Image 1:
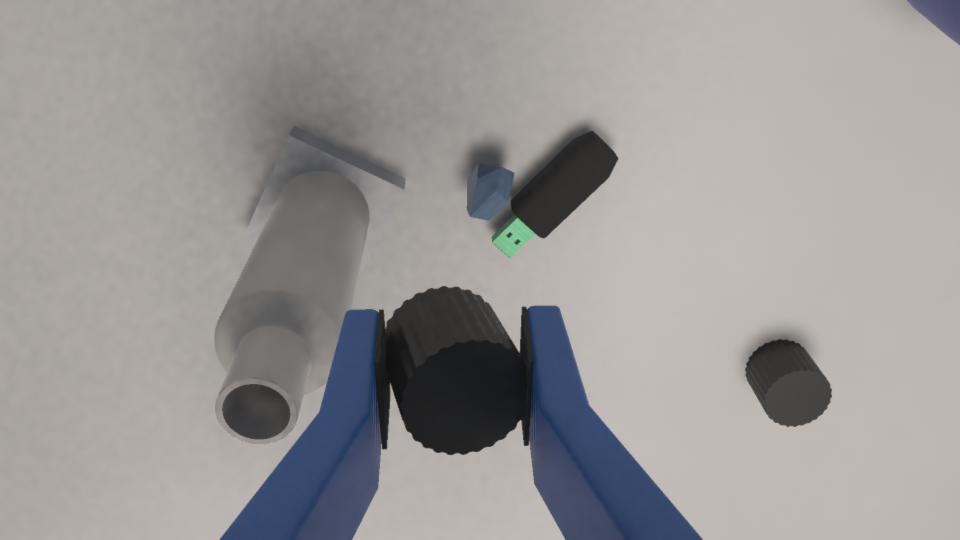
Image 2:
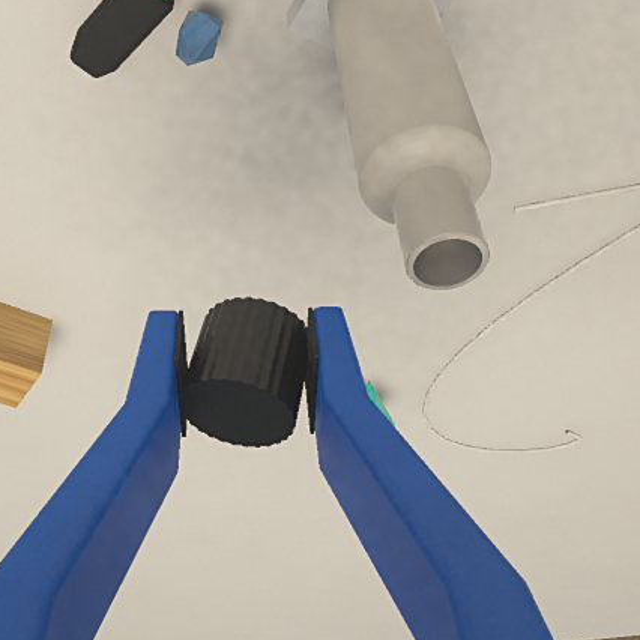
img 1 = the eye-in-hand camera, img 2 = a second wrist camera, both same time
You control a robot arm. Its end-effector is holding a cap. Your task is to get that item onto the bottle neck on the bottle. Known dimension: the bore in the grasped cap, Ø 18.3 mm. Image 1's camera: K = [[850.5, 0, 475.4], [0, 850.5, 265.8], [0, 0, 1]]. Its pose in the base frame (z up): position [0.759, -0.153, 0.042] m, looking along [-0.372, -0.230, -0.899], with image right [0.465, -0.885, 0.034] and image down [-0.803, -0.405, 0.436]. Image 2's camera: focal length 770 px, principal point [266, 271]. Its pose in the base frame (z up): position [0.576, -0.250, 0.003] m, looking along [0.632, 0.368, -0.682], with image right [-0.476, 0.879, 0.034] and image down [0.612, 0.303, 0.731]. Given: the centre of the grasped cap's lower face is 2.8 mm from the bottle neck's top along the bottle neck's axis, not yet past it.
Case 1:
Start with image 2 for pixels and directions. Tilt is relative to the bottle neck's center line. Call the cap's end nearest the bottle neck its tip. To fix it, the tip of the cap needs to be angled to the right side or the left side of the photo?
It needs to be angled to the left side.
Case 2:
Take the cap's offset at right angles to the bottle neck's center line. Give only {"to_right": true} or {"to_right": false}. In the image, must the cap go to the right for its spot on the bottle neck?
{"to_right": true}
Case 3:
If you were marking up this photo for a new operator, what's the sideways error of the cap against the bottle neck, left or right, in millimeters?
Left, 39.3 mm
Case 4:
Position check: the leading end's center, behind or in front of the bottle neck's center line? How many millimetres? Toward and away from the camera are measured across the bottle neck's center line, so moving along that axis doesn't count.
10.4 mm behind
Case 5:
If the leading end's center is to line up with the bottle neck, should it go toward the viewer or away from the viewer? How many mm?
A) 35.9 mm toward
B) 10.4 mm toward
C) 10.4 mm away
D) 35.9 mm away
B
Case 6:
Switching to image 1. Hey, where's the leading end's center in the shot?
[440, 340]
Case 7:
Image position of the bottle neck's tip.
[256, 412]
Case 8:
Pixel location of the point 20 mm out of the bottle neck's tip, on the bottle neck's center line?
[233, 479]
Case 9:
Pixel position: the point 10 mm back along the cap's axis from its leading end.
[453, 368]
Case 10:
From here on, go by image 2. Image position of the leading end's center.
[257, 334]
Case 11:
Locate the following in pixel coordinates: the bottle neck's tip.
[447, 263]
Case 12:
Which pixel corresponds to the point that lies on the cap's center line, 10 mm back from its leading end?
[247, 373]
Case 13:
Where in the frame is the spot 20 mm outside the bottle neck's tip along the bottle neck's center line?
[469, 345]
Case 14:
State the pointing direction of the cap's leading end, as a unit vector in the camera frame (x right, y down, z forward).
[0.20, -0.72, 0.67]
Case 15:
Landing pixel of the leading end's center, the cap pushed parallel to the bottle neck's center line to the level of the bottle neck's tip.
[257, 323]
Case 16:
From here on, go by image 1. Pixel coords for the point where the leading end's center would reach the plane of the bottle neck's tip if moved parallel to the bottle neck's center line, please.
[440, 333]
